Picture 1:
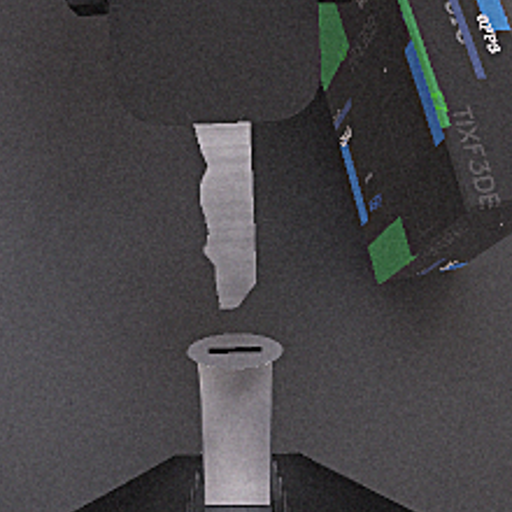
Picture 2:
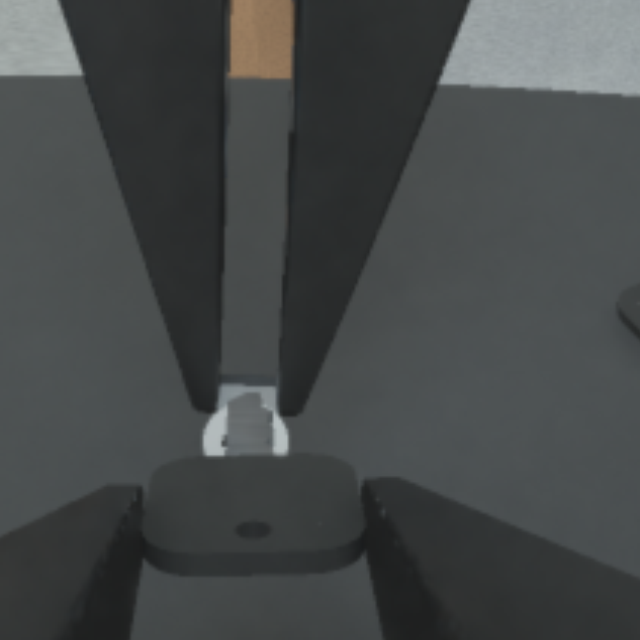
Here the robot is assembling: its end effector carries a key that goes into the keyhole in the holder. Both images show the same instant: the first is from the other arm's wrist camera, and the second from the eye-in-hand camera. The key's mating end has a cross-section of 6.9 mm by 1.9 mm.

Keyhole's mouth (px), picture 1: [234, 350]
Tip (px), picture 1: [228, 306]
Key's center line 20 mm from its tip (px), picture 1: [220, 140]
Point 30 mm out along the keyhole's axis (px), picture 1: [228, 128]
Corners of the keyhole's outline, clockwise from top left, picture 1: [208, 348], [261, 347], [261, 352], [208, 353]
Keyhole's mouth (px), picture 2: [245, 441]
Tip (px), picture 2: [252, 398]
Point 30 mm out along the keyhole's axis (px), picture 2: [241, 517]
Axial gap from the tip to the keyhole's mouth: 9.6 mm
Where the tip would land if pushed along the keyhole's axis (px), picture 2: [253, 380]
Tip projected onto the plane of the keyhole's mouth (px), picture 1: [230, 378]
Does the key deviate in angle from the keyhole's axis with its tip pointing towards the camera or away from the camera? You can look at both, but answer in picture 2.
Towards
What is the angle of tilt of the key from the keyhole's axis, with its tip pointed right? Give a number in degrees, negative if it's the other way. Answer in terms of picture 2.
-1
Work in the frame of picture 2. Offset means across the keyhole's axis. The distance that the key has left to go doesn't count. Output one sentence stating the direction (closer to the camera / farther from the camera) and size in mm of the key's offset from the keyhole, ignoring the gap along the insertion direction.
The key is 9.7 mm closer to the camera.
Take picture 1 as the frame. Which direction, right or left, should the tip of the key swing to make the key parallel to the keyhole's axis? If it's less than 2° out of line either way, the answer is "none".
none
